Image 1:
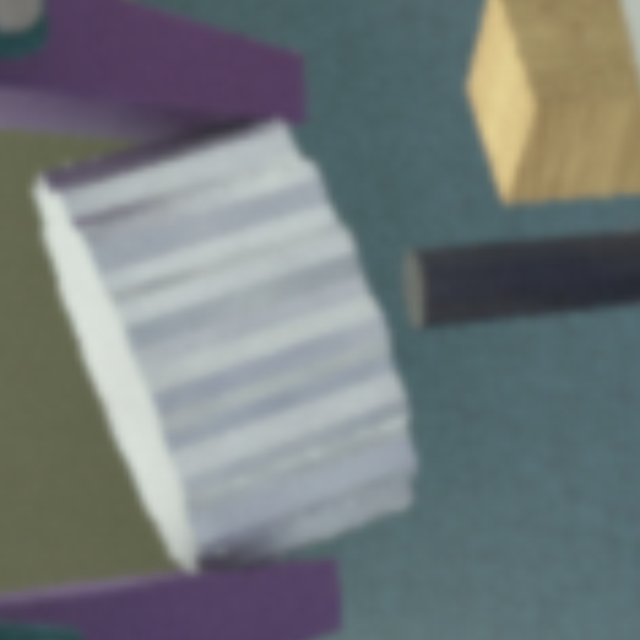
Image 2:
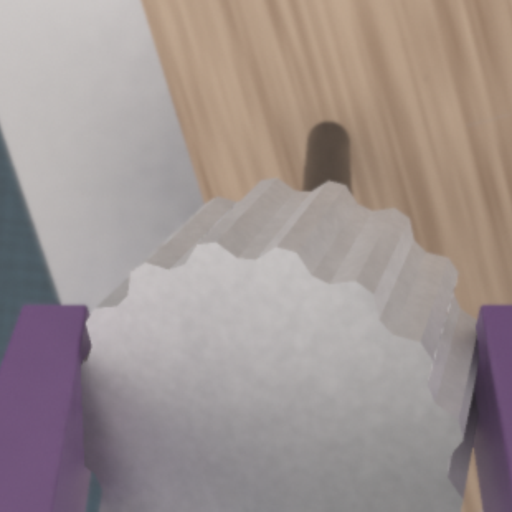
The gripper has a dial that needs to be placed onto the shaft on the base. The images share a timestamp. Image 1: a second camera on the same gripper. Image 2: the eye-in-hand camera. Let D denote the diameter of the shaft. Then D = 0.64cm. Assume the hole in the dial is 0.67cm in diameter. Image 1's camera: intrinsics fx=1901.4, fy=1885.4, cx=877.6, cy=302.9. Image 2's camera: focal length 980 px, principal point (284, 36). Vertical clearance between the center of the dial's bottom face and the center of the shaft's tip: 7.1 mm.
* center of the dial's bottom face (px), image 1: (328, 312)
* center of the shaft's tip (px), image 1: (413, 289)
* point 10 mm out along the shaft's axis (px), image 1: (281, 302)
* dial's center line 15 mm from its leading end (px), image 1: (126, 381)
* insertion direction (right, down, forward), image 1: [0.89, -0.10, 0.45]
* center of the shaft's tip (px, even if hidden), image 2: (323, 286)
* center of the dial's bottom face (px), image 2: (308, 345)
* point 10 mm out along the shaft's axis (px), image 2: (322, 335)
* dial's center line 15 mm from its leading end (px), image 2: (256, 436)
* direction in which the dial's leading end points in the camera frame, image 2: [0.28, -0.17, 0.94]
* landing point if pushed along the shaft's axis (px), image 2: (310, 309)
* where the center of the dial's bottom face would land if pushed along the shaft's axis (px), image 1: (423, 302)
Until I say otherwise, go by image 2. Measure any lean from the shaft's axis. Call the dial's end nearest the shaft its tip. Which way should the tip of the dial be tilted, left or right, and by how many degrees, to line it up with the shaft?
Left, 13 degrees
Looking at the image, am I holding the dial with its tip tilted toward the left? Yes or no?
No
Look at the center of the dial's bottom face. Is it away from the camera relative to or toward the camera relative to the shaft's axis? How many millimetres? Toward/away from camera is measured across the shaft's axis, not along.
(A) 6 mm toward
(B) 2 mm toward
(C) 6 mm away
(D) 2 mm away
D
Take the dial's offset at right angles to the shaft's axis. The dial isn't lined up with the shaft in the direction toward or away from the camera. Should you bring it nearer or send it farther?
Nearer
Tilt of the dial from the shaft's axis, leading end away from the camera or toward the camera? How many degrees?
toward, 1°
